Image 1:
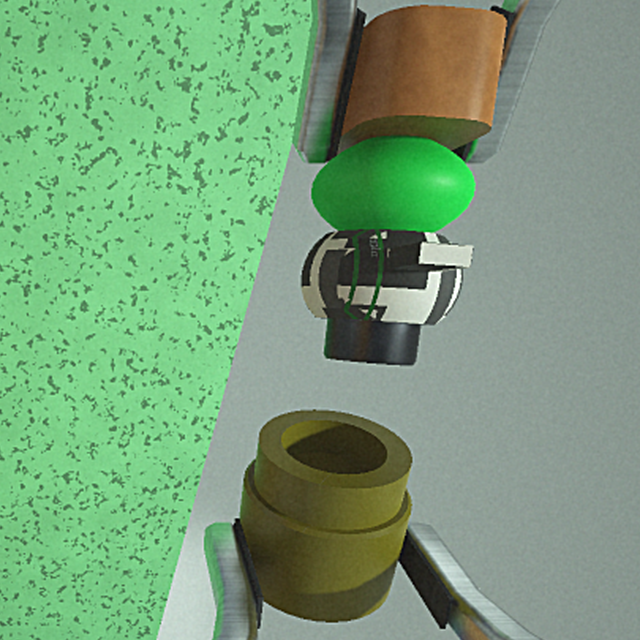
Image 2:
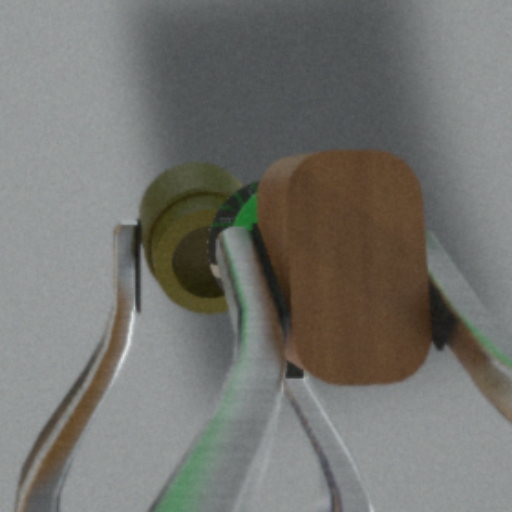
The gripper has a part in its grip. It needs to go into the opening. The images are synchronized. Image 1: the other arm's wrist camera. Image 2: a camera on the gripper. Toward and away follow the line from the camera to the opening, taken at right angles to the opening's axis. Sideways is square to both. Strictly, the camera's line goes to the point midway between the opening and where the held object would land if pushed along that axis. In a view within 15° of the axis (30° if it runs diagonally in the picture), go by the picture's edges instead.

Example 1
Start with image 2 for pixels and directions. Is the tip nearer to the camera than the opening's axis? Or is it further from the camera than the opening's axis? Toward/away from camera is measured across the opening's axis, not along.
Nearer

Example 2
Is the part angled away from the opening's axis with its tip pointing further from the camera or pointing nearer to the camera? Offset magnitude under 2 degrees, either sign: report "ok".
Further

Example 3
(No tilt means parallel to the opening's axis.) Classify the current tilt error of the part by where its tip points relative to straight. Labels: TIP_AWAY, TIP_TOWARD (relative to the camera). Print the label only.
TIP_AWAY

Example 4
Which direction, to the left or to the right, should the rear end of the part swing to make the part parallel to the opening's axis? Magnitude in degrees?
Left, 12 degrees

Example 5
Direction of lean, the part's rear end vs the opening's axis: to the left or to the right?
Right

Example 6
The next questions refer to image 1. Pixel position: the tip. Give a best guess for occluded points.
(368, 361)

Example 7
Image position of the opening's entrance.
(333, 445)

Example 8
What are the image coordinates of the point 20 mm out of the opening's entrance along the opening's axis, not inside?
(357, 318)

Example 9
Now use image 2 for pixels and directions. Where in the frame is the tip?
(255, 243)

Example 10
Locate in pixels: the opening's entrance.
(211, 262)

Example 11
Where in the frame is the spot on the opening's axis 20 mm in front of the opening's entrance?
(229, 315)

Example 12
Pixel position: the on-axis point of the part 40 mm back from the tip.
(344, 262)

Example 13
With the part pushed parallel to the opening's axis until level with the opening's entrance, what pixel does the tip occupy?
(244, 222)

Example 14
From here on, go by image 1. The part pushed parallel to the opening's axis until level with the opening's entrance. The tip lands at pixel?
(356, 417)
